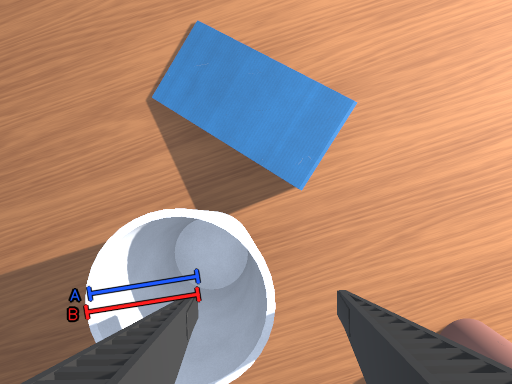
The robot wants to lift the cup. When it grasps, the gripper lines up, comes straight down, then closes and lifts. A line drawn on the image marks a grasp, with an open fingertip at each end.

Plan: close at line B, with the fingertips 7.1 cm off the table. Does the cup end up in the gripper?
Yes
